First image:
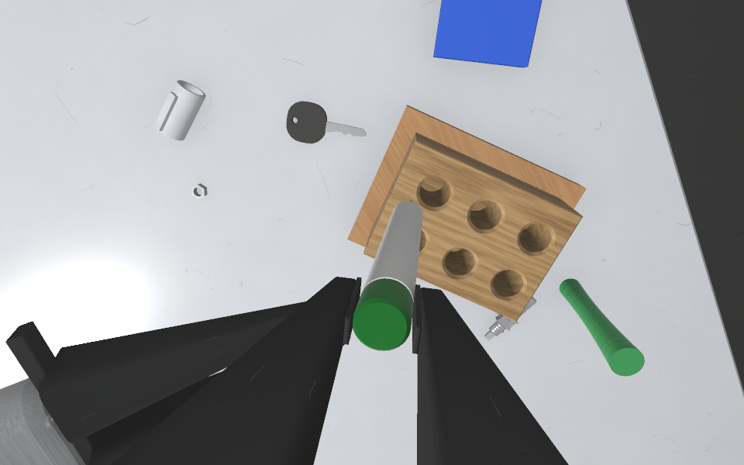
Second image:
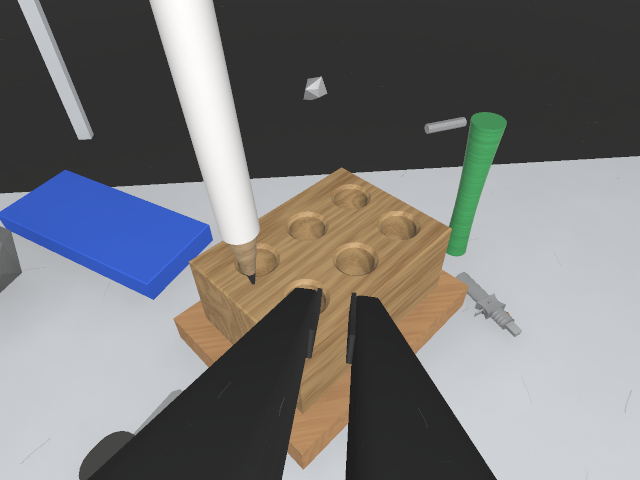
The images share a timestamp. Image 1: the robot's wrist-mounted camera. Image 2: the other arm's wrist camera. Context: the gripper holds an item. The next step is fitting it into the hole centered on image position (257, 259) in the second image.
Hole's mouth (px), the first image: (435,193)
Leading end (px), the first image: (410,201)
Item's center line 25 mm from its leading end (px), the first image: (408,212)
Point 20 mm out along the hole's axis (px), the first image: (436,201)
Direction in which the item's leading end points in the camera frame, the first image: [0.14, -0.29, 0.95]
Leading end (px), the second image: (253,283)
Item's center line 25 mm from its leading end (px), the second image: (243,244)
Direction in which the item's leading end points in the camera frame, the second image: [0.05, 0.69, 0.72]
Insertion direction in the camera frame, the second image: [0.01, 0.72, 0.70]
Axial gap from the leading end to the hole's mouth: 0.4 mm
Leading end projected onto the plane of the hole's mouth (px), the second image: (253,283)
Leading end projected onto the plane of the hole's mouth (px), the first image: (410,201)

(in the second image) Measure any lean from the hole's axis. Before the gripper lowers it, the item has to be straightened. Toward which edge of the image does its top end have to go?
Right

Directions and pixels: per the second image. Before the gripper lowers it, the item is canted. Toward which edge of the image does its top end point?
Left

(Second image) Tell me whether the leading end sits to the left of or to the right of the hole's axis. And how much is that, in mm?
3.4 mm left

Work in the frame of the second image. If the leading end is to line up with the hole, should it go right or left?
Right

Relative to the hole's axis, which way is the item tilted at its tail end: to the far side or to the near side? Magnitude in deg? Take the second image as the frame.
1° to the near side

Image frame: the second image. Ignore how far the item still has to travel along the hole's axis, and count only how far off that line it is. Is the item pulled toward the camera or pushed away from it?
pulled
